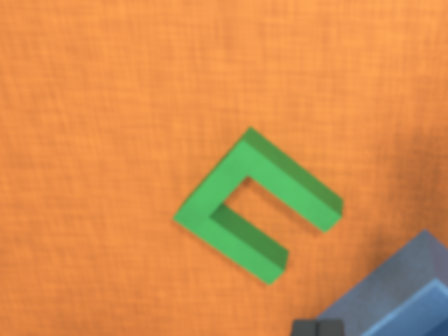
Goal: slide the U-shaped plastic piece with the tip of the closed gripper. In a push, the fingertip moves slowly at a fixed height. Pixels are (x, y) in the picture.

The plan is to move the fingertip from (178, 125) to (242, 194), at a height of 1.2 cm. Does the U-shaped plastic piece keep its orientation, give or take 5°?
Yes.
